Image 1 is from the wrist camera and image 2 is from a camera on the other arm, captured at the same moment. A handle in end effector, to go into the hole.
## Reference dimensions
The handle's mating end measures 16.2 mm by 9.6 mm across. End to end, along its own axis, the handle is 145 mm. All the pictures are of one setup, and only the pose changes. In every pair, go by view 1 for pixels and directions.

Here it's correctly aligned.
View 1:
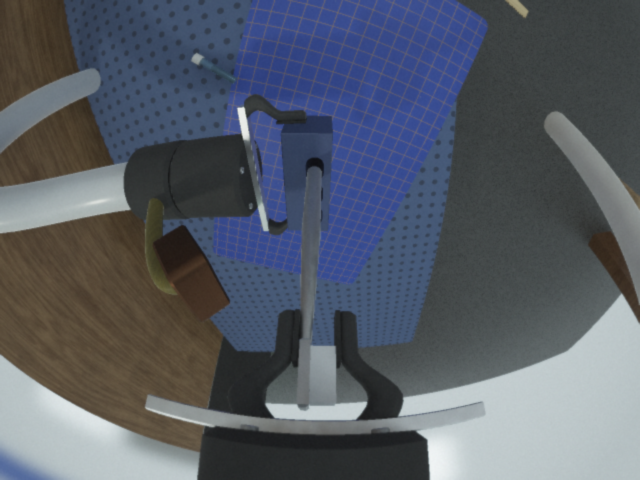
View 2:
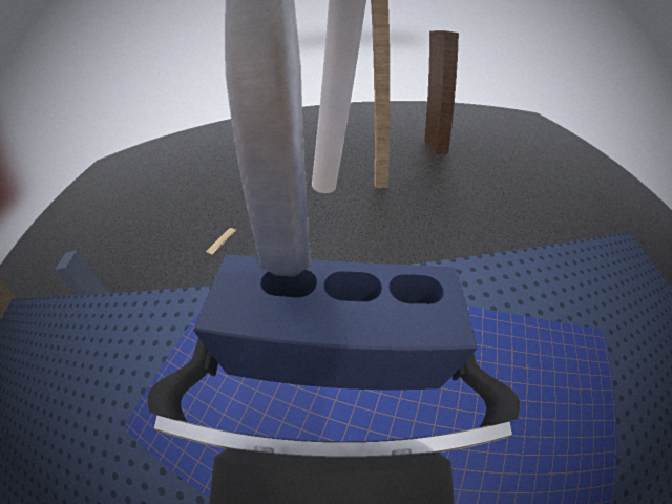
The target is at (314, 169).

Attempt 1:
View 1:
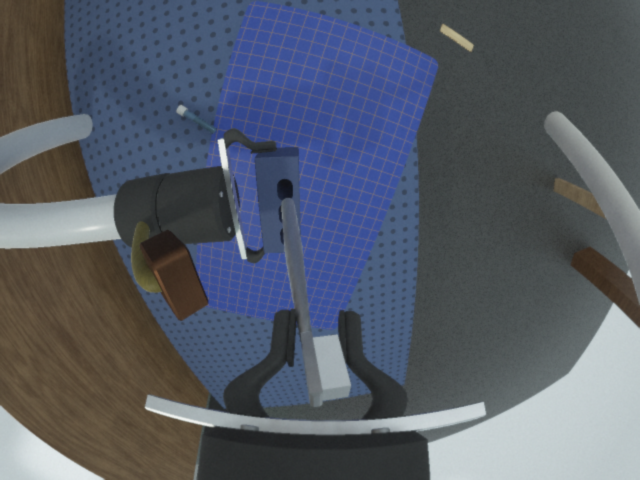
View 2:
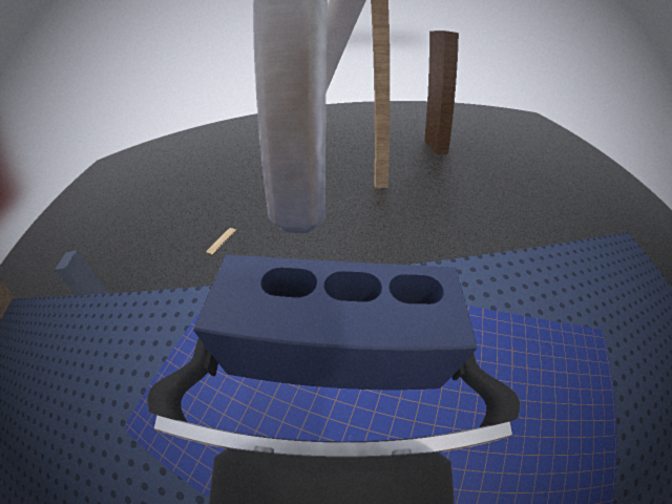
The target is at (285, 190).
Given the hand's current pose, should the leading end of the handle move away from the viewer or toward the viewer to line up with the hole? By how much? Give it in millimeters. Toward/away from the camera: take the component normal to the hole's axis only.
4.1 mm toward
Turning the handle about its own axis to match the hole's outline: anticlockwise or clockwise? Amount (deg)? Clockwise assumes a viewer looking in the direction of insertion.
0°
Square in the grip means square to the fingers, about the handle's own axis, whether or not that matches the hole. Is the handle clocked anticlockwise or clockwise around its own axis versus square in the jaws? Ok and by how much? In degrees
1° anticlockwise
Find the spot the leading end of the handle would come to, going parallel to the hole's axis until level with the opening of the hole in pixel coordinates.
(288, 195)

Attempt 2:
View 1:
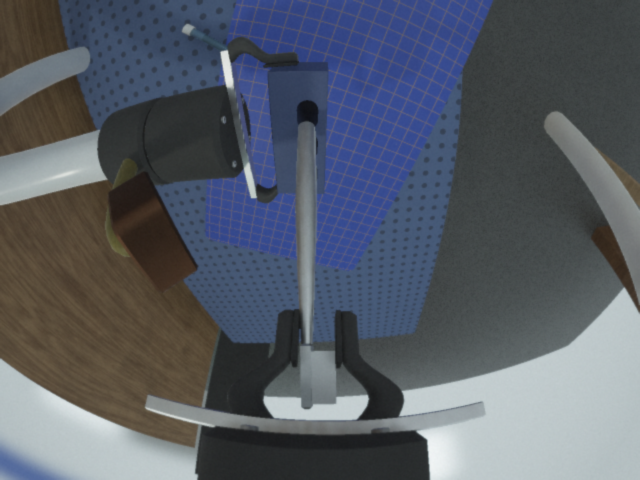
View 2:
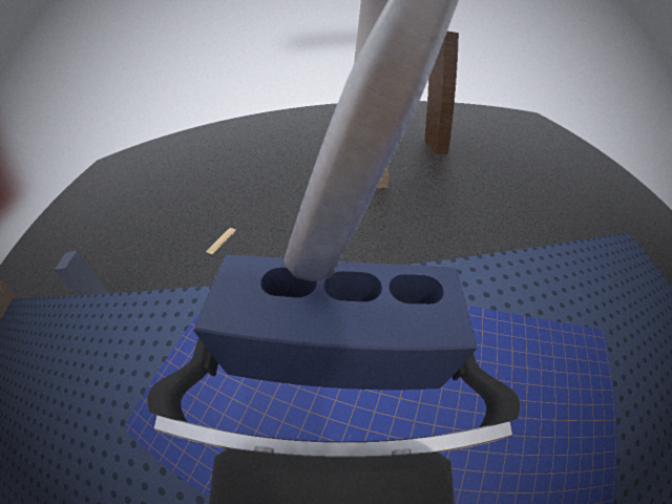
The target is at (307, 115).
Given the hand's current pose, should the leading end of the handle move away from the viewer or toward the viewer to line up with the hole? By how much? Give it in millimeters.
6.2 mm toward
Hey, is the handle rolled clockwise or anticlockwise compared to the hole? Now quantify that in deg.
5° anticlockwise
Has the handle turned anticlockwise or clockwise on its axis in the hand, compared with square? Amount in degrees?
5° anticlockwise
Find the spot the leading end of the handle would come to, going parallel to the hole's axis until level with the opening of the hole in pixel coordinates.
(307, 124)

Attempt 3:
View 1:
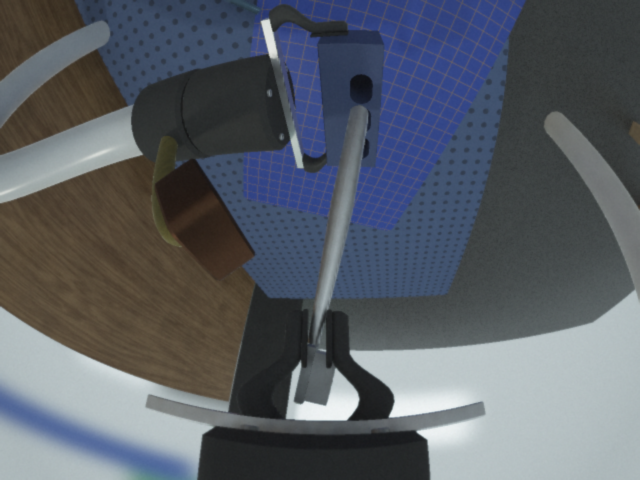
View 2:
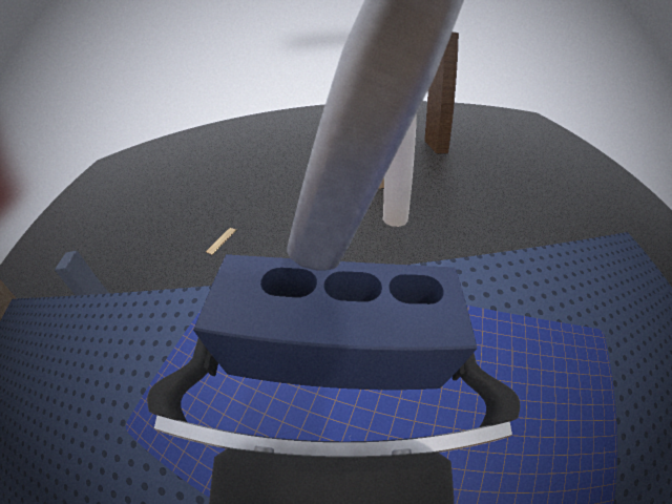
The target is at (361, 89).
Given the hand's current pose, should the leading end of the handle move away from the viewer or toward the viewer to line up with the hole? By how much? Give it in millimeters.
8.4 mm toward
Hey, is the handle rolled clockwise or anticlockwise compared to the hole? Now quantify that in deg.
0°
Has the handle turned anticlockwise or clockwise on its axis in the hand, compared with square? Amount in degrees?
8° anticlockwise
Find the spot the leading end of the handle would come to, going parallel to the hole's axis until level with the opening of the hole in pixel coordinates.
(360, 102)
